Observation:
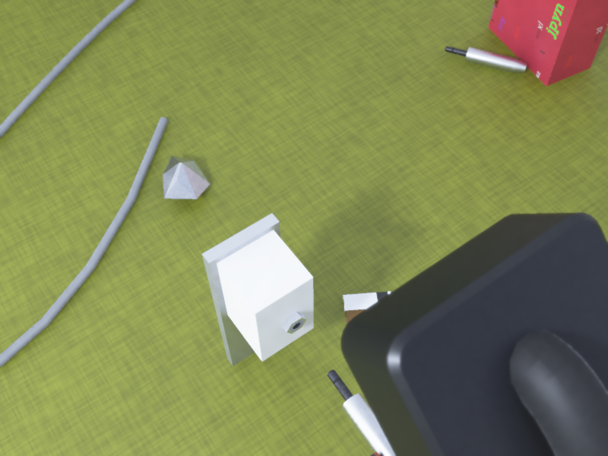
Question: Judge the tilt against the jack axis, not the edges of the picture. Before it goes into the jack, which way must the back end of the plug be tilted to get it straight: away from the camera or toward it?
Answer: The back end must be tilted 3° away from the camera.
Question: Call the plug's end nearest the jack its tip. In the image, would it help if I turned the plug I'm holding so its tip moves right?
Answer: No
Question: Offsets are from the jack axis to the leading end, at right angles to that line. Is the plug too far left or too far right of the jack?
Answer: left
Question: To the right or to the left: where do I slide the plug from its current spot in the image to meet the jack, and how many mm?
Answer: To the right, 0.8 mm
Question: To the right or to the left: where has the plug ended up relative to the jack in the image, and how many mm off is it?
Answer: To the left, 0.8 mm
